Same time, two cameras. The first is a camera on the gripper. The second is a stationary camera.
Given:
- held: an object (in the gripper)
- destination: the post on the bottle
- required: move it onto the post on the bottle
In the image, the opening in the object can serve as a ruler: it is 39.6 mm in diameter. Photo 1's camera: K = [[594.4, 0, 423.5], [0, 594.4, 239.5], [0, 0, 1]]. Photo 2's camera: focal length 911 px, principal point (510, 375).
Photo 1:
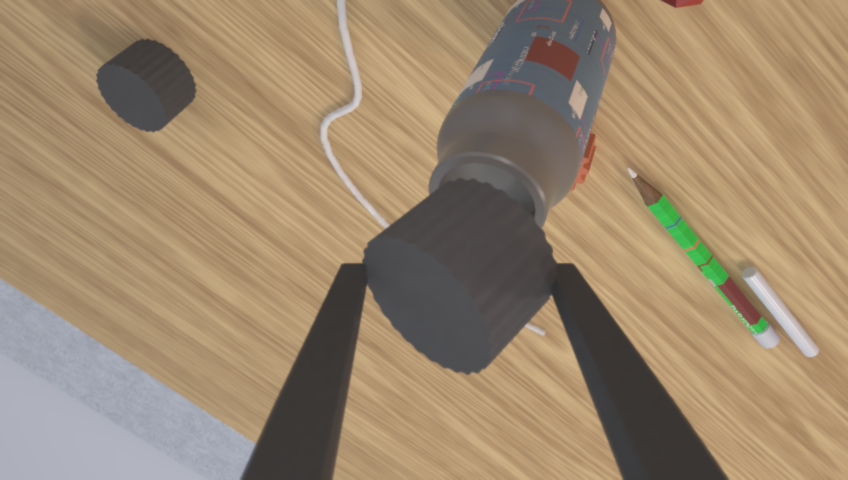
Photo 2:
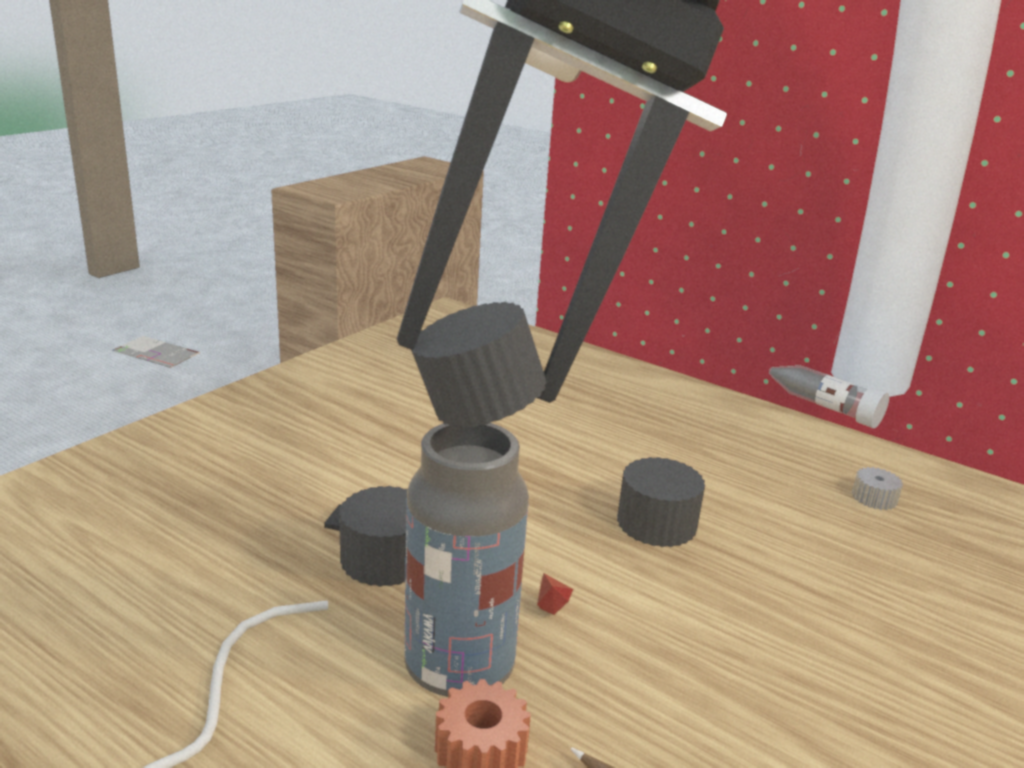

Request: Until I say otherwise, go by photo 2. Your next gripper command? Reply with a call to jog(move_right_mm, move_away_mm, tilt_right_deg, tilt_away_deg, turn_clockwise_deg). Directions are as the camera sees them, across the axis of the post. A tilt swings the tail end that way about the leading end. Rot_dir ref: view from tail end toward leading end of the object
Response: jog(-6.8, -3.0, 21, 0, 0)
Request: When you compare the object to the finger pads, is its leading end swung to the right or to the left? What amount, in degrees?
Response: 41° right
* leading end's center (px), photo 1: (490, 246)
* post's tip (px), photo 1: (485, 203)
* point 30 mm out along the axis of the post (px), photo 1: (455, 273)
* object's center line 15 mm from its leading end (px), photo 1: (457, 276)
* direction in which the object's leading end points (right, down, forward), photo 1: [0.66, -0.54, 0.52]
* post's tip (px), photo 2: (470, 442)
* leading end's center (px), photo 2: (490, 396)
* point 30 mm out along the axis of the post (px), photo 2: (474, 373)
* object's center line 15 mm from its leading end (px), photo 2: (478, 362)
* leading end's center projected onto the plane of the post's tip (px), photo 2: (488, 439)
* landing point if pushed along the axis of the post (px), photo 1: (507, 202)
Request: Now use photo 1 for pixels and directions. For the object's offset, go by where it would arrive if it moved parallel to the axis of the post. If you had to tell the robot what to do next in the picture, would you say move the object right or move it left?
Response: I'd say move it left.
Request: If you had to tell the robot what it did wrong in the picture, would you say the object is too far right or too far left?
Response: I'd say it's too far right.
